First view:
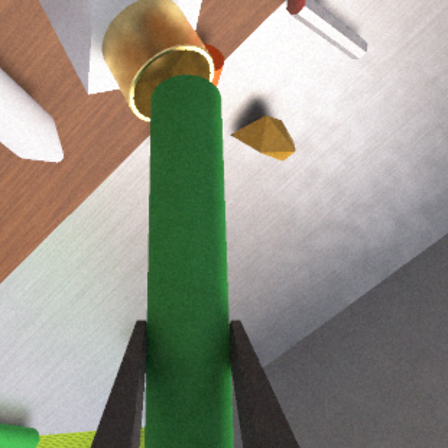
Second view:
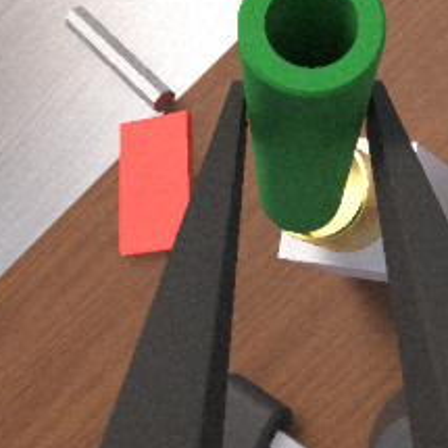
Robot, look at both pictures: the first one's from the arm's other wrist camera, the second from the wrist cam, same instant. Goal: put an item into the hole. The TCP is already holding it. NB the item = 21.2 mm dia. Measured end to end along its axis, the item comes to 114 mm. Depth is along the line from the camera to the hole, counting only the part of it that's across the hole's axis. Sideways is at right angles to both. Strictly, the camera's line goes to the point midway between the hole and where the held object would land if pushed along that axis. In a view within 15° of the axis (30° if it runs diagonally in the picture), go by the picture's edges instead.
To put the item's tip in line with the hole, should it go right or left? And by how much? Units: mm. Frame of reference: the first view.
left, 1.2 mm

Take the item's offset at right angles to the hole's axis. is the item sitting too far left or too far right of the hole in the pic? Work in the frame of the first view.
too far right

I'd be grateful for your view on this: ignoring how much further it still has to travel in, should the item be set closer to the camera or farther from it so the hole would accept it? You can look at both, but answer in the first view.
farther

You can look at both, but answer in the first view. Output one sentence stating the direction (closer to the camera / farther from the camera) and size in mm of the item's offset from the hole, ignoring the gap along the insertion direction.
The item is 2.9 mm closer to the camera.

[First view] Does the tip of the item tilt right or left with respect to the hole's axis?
right

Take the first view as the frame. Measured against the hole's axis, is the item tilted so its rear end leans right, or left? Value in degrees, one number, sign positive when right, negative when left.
-23

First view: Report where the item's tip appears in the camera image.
(186, 101)

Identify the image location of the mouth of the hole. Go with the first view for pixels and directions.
(172, 86)

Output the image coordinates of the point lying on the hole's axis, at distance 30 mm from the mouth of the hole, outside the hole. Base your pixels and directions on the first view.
(214, 156)

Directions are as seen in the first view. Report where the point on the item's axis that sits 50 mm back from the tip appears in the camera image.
(187, 244)

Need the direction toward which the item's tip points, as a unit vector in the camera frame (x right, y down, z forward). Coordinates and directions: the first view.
[0.00, -0.92, 0.39]

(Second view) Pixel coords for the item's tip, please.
(301, 192)

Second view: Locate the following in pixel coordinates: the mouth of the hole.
(316, 187)

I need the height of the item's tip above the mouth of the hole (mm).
10.2 mm

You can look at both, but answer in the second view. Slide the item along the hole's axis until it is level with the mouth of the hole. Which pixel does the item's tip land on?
(316, 199)

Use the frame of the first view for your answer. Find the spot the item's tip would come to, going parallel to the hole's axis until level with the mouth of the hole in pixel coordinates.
(172, 78)

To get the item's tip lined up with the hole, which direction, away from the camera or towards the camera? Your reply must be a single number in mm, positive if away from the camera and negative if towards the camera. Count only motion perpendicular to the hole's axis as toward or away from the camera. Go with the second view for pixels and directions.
1.4

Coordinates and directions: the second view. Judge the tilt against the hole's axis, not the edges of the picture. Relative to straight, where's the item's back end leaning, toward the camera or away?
It's leaning toward the camera.

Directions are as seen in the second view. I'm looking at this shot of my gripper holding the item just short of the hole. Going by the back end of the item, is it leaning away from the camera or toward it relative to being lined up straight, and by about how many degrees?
Toward the camera, 21°

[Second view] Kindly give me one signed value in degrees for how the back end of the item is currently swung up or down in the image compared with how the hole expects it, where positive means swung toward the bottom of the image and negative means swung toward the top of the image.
-12°
